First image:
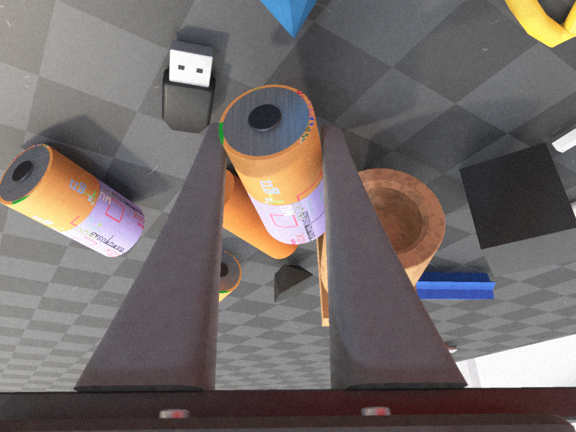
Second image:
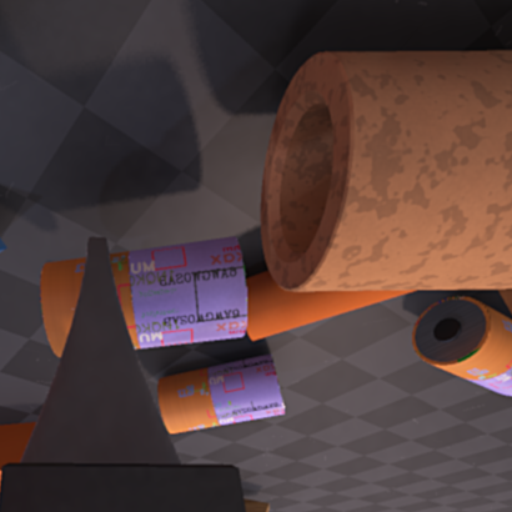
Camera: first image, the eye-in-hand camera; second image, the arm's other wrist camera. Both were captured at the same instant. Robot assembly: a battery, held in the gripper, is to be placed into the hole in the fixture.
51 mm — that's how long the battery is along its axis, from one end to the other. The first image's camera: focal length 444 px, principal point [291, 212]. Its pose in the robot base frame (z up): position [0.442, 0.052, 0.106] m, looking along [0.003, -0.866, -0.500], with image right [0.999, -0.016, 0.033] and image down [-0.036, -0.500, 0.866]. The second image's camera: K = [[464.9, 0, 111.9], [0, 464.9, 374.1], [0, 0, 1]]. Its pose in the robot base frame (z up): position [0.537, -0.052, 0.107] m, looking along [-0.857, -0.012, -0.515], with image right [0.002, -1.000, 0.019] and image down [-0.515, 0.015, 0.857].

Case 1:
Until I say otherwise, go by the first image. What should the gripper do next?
Swing the battery's back end 9 degrees right and 2 degrees away from the camera, pivoting on its tip. Move the battery 31.2 mm right and 6.7 mm away from the camera. Then guide it straight in.
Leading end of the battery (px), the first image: [298, 212]
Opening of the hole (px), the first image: [385, 215]
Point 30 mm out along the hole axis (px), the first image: [401, 167]
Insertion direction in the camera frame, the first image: [0.02, 0.50, 0.87]
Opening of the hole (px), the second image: [295, 182]
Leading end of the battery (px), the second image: [238, 287]
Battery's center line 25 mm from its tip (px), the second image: [143, 299]
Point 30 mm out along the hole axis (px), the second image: [146, 183]
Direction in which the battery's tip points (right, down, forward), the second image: [0.99, -0.10, -0.13]
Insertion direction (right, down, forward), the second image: [1.00, -0.02, 0.01]
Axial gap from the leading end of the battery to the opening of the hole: 3.8 mm
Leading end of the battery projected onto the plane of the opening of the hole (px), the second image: [253, 287]
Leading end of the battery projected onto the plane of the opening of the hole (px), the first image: [298, 217]
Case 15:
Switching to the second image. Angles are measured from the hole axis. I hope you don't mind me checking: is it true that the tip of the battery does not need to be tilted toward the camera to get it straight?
Yes
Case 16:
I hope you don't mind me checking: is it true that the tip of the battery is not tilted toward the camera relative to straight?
No
